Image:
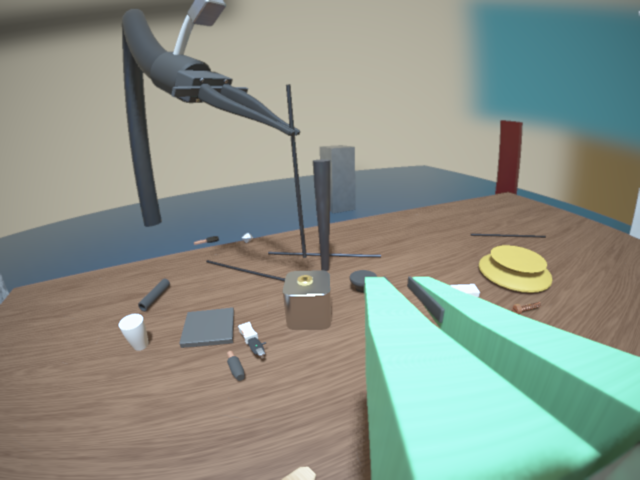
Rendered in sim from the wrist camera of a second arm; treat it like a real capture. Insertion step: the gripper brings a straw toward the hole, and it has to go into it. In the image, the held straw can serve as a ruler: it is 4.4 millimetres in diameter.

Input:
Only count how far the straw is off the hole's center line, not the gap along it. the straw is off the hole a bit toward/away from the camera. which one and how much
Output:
away, 19.5 mm

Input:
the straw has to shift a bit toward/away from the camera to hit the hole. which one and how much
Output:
toward, 19.5 mm

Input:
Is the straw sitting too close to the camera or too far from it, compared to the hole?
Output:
Too far

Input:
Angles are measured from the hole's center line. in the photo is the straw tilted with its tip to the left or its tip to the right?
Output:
right
